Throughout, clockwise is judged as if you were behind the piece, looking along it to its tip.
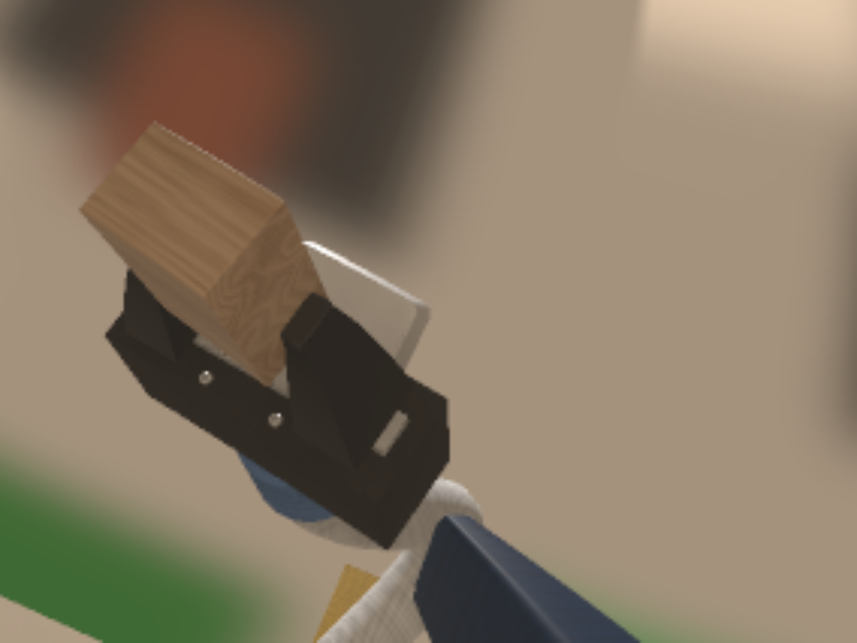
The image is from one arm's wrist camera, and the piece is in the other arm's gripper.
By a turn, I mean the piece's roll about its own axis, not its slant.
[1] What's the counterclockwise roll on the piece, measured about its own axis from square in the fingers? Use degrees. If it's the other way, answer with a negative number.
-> 7
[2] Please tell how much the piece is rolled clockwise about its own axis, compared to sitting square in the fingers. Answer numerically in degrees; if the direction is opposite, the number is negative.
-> -7
